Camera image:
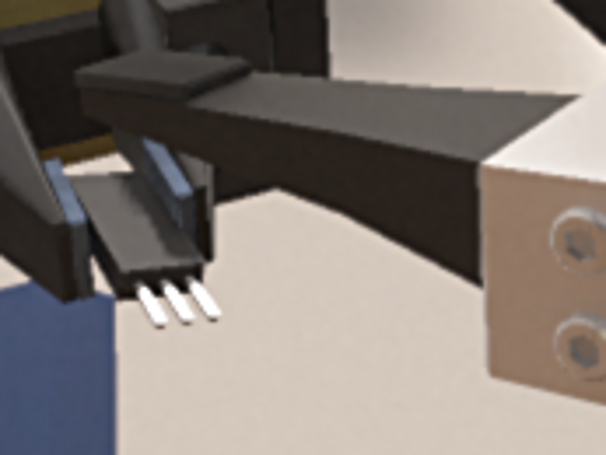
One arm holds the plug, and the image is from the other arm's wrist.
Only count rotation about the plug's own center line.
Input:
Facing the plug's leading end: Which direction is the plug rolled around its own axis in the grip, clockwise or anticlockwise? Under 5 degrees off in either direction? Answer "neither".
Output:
clockwise
